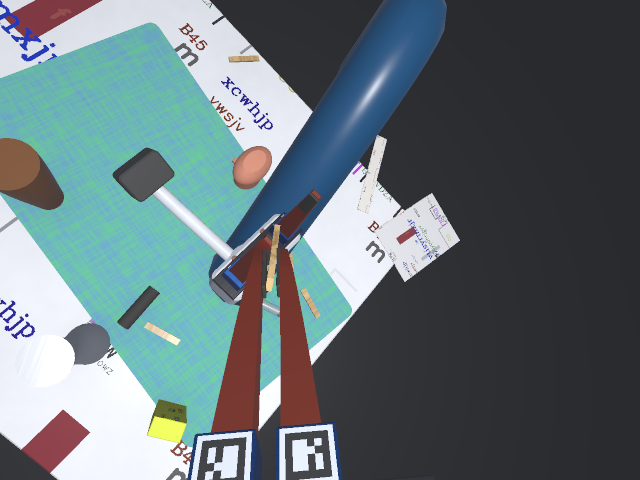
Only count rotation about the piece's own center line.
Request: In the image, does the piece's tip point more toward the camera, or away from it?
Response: Away
